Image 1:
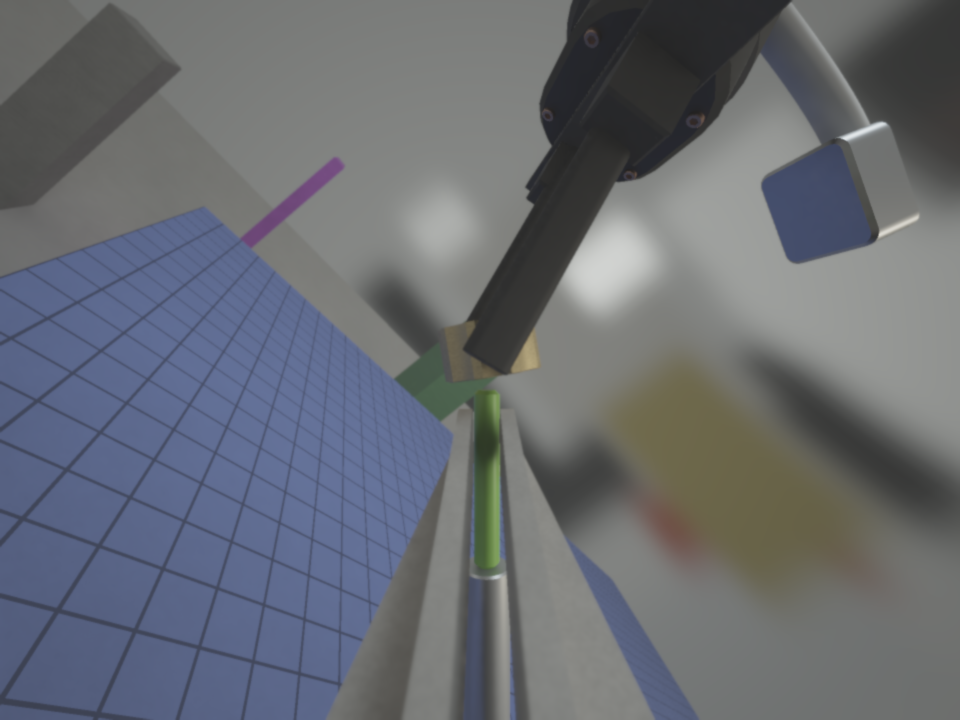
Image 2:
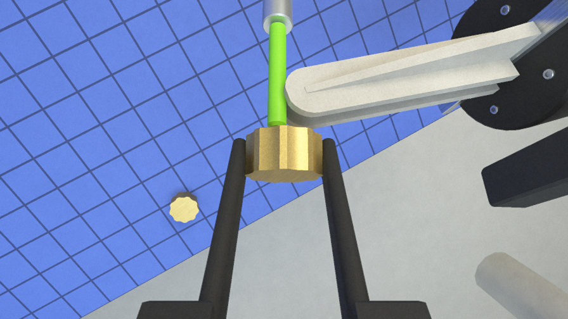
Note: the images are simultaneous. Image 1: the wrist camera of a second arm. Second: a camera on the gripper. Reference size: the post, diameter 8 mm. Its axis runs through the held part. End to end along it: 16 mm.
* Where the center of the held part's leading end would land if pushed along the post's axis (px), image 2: [284, 126]
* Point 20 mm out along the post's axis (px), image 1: [486, 327]
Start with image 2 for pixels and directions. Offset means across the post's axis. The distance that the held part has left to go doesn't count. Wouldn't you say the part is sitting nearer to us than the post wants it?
Yes
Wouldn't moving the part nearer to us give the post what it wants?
No
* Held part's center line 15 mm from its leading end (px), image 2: [284, 173]
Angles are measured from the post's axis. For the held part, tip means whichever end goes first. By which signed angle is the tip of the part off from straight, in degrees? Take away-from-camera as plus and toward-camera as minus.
-10°
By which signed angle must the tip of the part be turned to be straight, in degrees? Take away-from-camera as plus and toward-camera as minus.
+10°
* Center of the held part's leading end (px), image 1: [493, 374]
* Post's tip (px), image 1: [486, 389]
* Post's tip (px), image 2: [276, 128]
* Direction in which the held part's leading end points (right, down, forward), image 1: [0.16, 0.99, 0.01]
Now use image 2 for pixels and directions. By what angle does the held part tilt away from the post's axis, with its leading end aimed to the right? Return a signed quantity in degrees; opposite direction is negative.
0
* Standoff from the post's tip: 5 mm
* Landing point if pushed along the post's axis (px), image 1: [493, 390]
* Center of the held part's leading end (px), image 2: [284, 137]
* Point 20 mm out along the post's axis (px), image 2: [276, 173]
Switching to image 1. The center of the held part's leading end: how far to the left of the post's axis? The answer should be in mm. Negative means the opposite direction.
-2
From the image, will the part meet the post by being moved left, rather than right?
Yes
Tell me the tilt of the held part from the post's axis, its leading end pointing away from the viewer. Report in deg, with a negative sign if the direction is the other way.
2
